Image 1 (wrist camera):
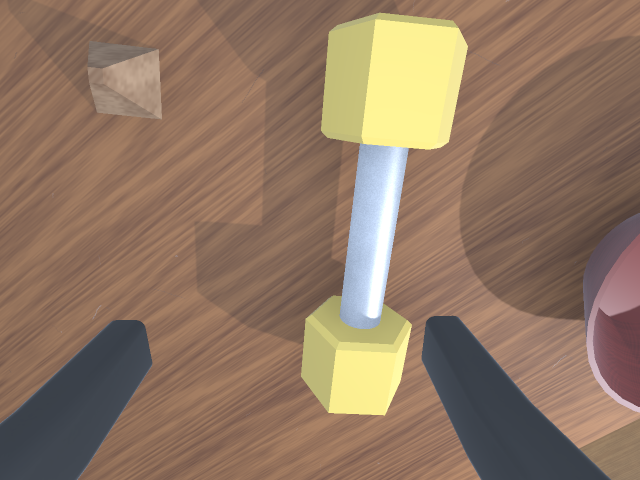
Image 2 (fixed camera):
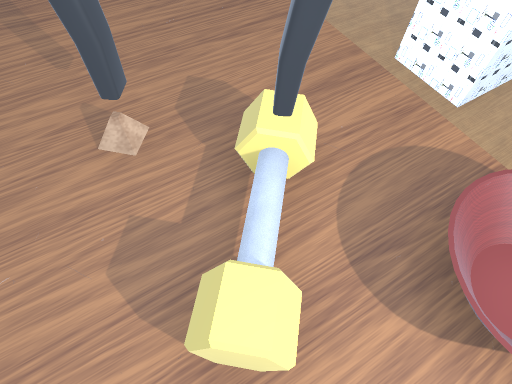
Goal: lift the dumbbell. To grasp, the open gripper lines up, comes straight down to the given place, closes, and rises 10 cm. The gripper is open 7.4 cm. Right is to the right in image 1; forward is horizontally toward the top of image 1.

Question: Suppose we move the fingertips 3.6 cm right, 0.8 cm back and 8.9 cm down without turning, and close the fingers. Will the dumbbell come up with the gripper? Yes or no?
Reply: No
